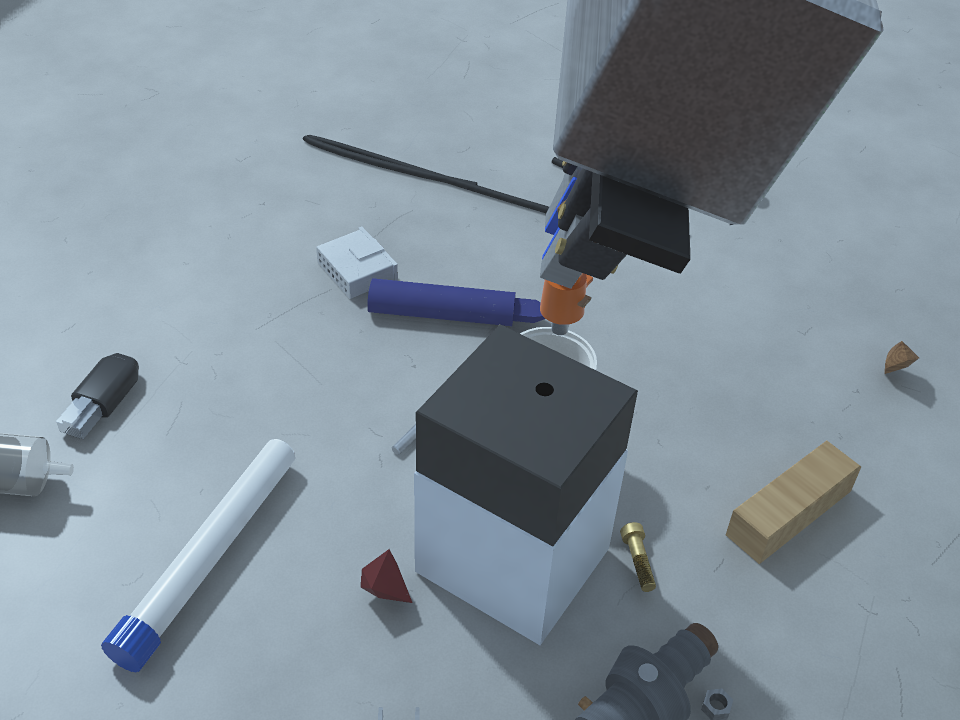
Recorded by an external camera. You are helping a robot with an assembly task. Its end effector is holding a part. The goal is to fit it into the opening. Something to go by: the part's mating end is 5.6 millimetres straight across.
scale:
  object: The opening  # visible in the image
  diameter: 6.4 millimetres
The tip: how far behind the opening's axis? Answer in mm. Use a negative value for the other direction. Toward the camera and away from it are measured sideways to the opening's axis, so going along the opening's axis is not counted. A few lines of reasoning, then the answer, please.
Tip at (559, 329), opening at (544, 389)
Gap along the axis ≈ 28.1 mm
Pushed straight in, it lands at (552, 388)
Its miss has a component of 1.5 px away from the viewer
Scale that way ≈ 2.14 px/mm
Offset = 1.5 / 2.14 = 0.7 mm
So: +0.7

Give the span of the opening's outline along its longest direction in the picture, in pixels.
19 px

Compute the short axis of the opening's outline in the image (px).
14 px

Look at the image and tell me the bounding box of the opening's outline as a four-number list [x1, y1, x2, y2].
[535, 382, 553, 396]

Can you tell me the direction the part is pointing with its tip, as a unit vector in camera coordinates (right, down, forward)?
[-0.04, 0.72, 0.70]

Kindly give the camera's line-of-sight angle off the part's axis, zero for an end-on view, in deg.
47°

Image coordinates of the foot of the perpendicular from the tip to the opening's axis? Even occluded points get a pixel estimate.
(551, 330)

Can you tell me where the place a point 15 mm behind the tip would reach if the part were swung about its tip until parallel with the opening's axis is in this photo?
(563, 295)

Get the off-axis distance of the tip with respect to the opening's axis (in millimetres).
2.8 mm
